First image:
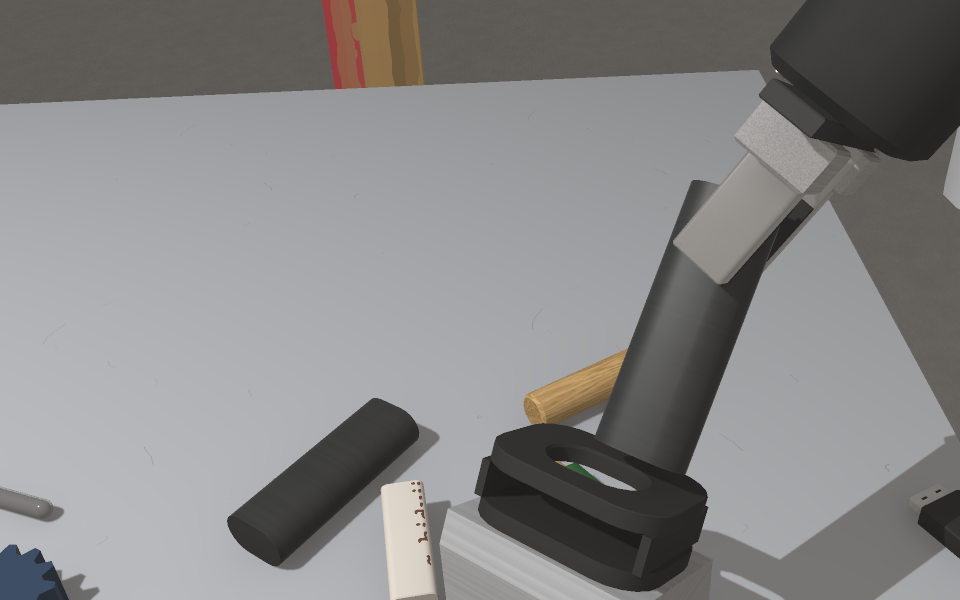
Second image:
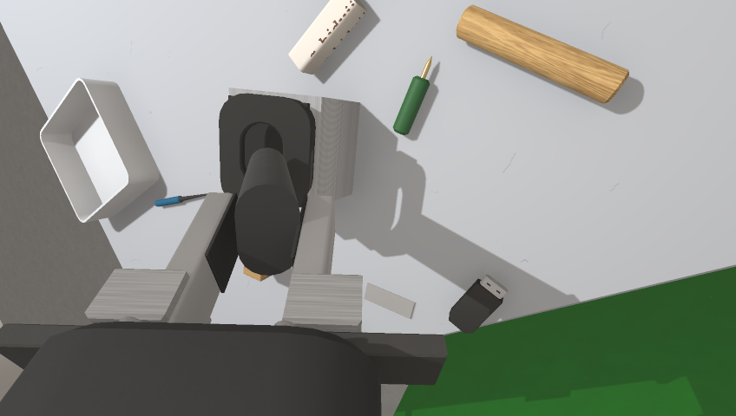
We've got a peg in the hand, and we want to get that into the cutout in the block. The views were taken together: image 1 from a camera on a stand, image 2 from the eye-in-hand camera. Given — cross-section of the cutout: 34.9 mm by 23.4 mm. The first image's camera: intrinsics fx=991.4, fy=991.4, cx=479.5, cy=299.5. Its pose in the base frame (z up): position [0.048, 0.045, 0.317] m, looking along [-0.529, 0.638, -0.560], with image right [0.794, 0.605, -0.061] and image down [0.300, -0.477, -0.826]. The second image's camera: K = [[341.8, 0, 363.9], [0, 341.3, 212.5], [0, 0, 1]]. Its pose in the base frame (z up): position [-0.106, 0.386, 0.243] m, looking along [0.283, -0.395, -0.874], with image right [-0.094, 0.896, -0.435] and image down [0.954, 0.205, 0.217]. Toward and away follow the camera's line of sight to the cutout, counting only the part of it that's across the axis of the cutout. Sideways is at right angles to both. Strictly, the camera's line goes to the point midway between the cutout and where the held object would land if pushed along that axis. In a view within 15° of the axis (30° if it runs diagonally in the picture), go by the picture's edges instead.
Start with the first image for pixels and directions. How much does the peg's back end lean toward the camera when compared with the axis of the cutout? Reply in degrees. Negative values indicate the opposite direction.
-13
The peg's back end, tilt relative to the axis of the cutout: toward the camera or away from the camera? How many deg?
13° away
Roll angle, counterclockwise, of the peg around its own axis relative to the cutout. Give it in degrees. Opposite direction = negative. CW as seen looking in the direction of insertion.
4
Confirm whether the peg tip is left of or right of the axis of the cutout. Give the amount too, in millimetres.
12 mm right
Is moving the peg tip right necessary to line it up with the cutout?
No
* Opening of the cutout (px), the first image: (597, 465)
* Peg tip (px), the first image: (639, 455)
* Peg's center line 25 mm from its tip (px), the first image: (666, 383)
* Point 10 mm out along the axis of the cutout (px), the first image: (605, 437)
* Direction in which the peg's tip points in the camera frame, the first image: [-0.35, 0.94, 0.01]
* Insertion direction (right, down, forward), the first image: [-0.22, 0.95, 0.20]
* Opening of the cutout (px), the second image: (261, 154)
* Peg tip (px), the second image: (268, 175)
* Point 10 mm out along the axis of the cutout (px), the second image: (257, 156)
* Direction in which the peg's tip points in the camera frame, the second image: [-0.26, -0.30, 0.92]
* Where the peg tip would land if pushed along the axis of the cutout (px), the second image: (271, 173)
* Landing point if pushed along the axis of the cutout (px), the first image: (633, 475)
